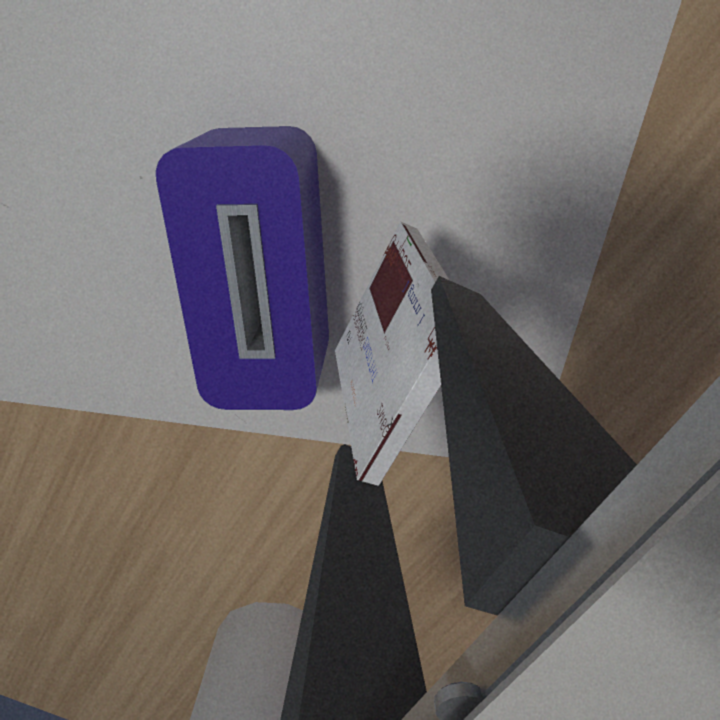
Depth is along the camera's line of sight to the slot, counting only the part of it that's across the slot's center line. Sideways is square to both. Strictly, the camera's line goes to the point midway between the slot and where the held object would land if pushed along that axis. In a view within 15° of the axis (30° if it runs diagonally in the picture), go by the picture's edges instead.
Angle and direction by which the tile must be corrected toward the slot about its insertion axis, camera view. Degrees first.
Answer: 27° counterclockwise

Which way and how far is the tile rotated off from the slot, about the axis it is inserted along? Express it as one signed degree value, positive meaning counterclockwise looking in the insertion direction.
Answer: -27°

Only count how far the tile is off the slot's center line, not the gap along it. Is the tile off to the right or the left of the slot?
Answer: It's off to the right.

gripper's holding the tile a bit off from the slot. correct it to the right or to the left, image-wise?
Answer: to the left

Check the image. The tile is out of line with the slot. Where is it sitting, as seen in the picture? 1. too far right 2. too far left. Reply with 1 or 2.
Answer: 1

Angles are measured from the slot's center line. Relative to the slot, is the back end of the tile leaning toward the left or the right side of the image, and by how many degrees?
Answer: Toward the right side, 11 degrees

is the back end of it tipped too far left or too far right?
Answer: right

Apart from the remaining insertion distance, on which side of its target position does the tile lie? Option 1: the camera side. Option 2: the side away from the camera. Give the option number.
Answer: 1
